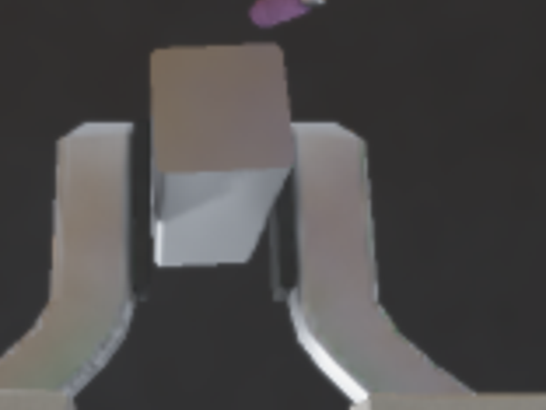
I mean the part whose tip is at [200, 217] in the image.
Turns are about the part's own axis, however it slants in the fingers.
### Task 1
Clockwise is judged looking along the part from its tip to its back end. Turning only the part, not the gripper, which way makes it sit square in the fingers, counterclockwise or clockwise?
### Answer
counterclockwise
